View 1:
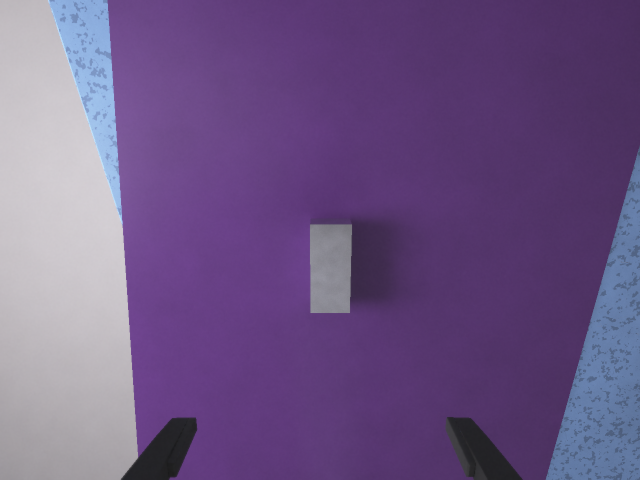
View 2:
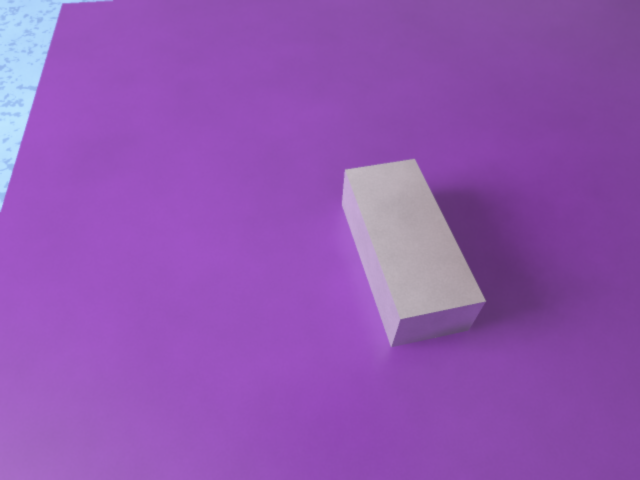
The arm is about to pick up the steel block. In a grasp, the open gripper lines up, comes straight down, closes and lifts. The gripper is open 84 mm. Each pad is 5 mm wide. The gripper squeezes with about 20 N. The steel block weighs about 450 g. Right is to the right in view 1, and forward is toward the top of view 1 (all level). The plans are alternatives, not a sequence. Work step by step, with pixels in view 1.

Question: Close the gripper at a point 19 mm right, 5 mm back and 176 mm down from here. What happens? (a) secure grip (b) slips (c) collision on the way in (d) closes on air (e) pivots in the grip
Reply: Open fingertips: (292, 267) and (396, 267)
Their height above the table: 19 mm
Way in: clear.
The fingers overlap it by 4 mm from their tips.
Width at the pads: 32 mm
Once gripped, the pads press on it head-on.
Weight: about 450 g
Center of mass: (330, 265), 1 mm horizontally from the middle of where it's gripped
The pads can hold that.
Answer: a

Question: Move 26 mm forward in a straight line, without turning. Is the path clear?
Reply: Path of the gripper's tip: (321, 422) to (320, 355)
Height above the table: 196 mm to 196 mm
Nothing is in the way.
Answer: Yes.

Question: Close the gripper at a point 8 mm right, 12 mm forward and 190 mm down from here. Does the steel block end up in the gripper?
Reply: Open fingertips: (279, 243) and (380, 243)
Their height above the table: 6 mm
Way in: clear.
The fingers overlap it by 18 mm from their tips.
Width at the pads: 32 mm
Once gripped, the pads press on it head-on.
Weight: about 450 g
Center of mass: (330, 265), 17 mm horizontally from the middle of where it's gripped
The pads can hold that.
Answer: Yes.

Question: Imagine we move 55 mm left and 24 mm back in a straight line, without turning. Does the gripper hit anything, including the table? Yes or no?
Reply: Path of the gripper's tip: (321, 422) to (167, 479)
Height above the table: 196 mm to 196 mm
Nothing is in the way.
Answer: No

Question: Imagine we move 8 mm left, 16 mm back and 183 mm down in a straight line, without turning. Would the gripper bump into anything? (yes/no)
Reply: Path of the gripper's tip: (321, 422) to (311, 278)
Height above the table: 196 mm to 13 mm
Nothing is in the way.
Answer: no
